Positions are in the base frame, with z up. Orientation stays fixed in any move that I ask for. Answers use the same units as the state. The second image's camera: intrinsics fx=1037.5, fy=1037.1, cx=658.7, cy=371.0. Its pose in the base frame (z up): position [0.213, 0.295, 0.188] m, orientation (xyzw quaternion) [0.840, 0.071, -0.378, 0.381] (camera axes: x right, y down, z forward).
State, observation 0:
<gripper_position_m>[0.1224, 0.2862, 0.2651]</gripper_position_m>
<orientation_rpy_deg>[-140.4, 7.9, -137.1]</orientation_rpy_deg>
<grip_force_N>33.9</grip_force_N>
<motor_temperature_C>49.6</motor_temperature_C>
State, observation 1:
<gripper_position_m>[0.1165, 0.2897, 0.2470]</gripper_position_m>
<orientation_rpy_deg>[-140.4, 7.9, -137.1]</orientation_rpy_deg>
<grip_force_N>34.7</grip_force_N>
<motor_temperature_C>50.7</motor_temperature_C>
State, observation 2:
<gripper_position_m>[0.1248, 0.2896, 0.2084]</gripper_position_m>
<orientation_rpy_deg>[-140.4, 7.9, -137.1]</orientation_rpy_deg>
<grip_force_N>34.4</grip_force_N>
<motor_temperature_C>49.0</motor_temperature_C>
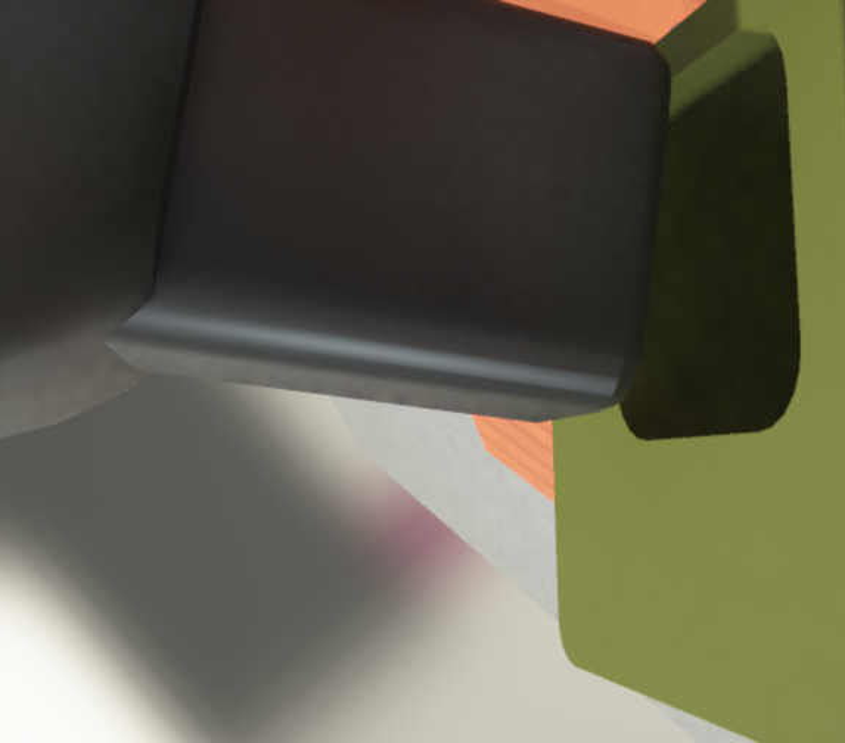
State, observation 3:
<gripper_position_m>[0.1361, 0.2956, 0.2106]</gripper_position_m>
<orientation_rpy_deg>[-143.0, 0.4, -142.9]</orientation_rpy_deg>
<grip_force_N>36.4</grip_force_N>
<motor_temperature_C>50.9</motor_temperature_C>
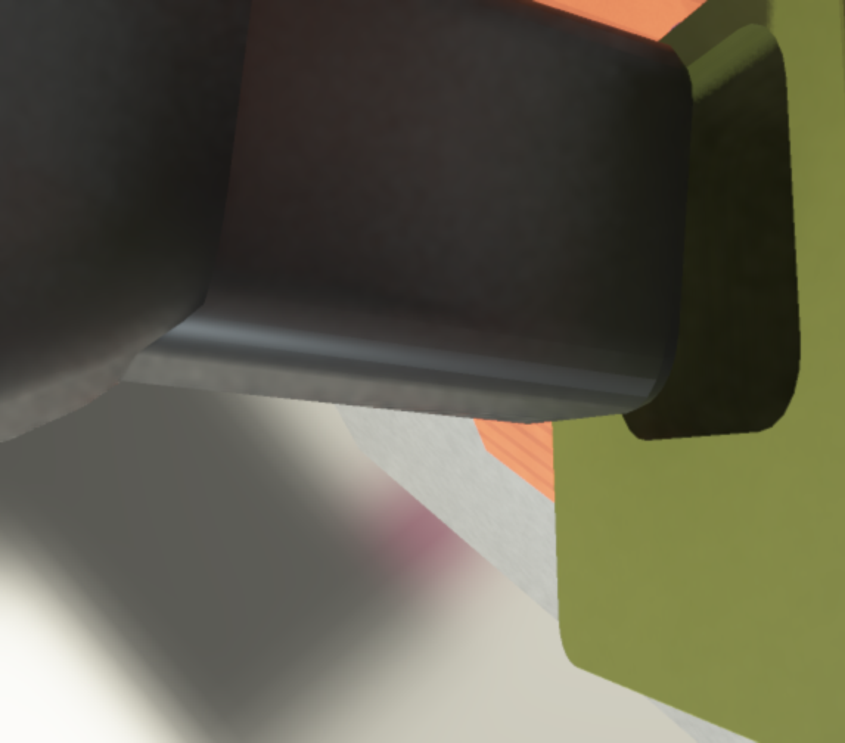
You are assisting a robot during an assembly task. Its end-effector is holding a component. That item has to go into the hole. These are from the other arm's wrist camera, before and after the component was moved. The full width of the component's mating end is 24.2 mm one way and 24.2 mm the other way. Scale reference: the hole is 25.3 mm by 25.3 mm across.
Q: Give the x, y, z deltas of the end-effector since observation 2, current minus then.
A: [0.0113, 0.0060, 0.0022]
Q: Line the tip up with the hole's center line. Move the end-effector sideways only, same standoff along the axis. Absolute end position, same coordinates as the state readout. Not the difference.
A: [0.1407, 0.2982, 0.2111]
